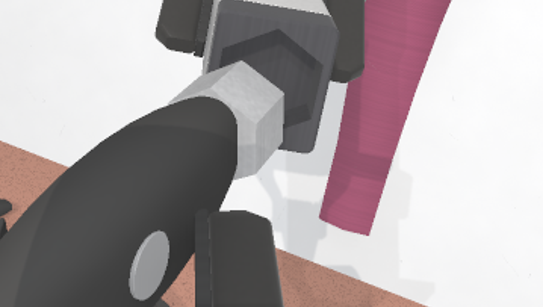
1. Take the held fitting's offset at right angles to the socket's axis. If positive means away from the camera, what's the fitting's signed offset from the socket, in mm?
+1 mm
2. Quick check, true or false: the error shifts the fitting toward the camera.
False
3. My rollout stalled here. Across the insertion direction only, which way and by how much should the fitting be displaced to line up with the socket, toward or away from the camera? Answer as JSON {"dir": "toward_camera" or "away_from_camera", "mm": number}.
{"dir": "toward_camera", "mm": 1}
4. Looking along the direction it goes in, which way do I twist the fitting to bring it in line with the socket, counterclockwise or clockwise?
Twist it 9° clockwise.
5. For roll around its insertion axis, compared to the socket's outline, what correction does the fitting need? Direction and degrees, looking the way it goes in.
Clockwise 9°
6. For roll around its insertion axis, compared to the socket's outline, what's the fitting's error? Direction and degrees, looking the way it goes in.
Counterclockwise 9°
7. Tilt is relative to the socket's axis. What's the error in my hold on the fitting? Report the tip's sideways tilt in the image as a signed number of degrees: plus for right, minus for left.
27°
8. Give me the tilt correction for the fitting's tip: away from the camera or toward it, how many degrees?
Away from the camera, 4°
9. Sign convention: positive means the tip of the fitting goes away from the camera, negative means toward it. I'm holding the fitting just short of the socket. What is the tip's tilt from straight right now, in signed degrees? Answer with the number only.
-4
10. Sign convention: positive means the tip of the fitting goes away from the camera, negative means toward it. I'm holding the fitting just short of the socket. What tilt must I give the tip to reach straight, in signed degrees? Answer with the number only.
4
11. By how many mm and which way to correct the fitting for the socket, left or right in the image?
4 mm right
